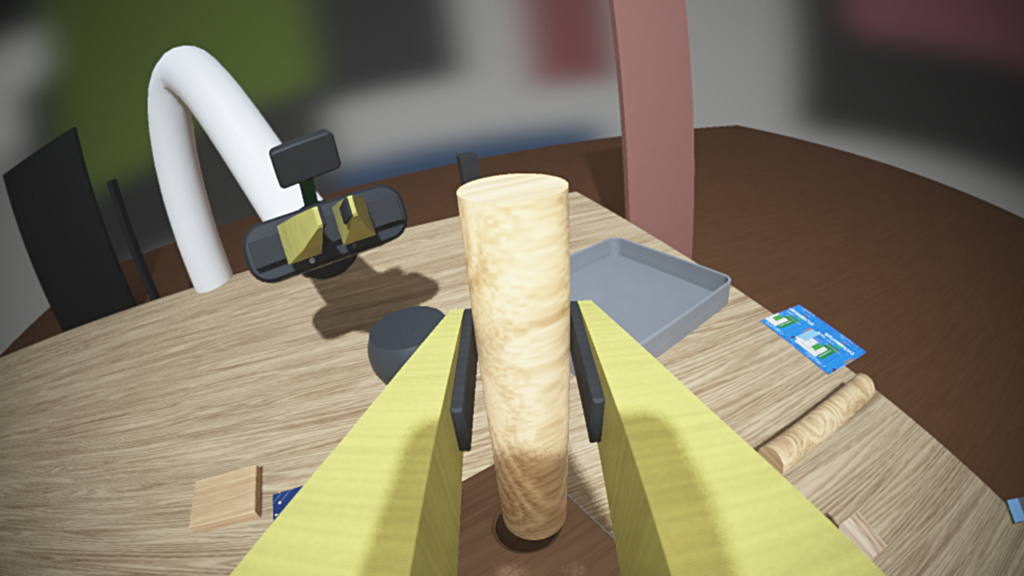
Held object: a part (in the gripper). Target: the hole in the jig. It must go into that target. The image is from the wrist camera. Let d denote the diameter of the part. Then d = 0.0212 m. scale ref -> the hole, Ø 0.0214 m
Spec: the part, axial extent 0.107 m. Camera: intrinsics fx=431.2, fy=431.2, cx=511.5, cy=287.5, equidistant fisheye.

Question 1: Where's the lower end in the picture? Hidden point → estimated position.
[534, 513]

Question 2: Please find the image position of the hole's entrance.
[526, 523]

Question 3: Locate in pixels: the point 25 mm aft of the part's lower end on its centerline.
[531, 469]

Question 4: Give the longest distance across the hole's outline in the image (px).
64

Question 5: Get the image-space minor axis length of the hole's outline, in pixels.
52

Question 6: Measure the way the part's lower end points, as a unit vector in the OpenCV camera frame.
[0.07, 0.88, 0.47]

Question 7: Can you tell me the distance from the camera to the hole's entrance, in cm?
15.2 cm

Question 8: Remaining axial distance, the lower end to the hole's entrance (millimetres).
2 mm

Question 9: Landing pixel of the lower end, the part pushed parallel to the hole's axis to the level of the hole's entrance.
[535, 516]

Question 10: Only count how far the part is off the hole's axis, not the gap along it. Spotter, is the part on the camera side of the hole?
No

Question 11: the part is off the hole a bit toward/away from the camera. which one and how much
away, 2 mm

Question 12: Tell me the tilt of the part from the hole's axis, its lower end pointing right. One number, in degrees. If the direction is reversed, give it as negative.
-3.5

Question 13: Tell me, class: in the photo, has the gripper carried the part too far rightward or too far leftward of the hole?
It has carried it too far rightward.

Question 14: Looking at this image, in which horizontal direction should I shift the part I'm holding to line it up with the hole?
To the left.
